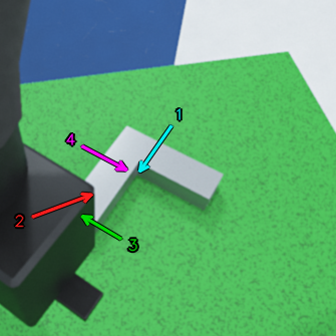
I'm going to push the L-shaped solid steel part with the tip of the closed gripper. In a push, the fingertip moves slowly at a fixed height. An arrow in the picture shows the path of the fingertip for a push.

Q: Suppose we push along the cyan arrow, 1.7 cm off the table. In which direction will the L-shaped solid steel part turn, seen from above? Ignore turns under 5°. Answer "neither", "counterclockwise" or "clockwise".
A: neither
